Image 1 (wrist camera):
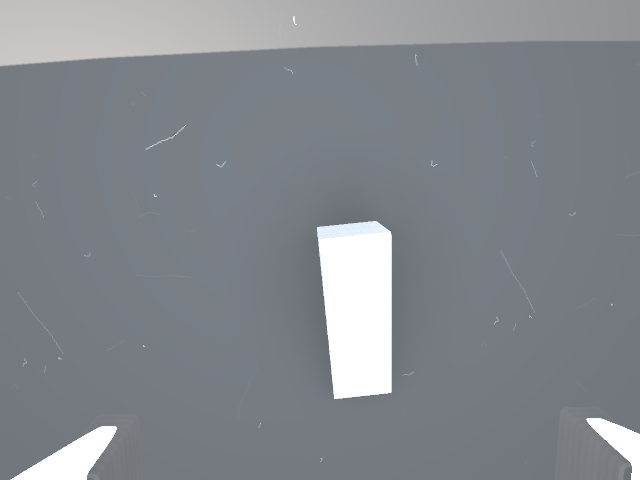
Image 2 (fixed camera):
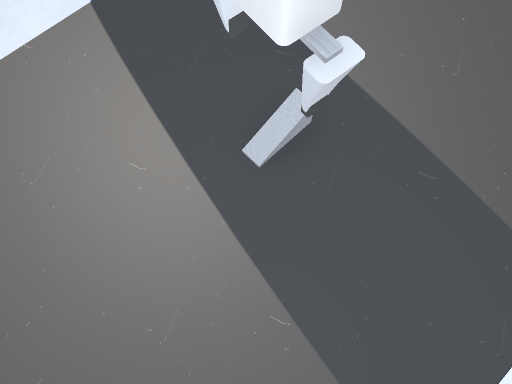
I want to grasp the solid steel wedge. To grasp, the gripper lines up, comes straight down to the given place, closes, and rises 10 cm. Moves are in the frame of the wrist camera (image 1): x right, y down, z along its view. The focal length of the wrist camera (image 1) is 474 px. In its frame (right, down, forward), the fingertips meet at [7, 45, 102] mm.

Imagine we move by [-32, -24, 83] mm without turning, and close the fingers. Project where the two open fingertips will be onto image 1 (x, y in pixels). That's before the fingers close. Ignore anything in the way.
[139, 297] and [368, 295]

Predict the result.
A finger hits the solid steel wedge on the way in.
